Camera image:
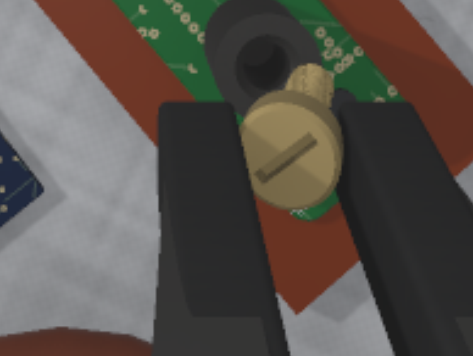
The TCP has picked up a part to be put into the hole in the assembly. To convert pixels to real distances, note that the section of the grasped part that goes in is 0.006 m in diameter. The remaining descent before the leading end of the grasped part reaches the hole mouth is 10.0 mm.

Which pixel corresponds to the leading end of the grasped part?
[311, 84]
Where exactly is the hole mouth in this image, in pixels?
[268, 68]
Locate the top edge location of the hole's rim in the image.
[268, 44]
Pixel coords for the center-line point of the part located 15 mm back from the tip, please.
[298, 122]
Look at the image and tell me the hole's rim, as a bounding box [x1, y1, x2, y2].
[244, 44, 292, 92]
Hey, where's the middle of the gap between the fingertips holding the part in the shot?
[283, 145]
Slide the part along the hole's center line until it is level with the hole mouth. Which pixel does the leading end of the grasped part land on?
[296, 65]
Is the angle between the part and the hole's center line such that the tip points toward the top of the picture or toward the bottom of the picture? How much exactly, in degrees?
up, 1°
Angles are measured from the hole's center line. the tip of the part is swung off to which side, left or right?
right
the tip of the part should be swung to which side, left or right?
left
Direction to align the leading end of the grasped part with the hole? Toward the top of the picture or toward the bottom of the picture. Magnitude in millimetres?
down, 0.4 mm
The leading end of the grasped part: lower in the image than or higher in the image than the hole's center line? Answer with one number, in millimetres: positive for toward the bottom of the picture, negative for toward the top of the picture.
-0.4
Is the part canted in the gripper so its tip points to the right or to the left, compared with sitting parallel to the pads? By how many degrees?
right, 18°
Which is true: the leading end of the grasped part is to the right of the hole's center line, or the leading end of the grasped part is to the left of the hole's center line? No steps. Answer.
right
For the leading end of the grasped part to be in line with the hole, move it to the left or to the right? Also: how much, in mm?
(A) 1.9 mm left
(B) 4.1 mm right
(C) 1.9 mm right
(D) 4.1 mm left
D
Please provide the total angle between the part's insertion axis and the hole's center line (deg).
18°
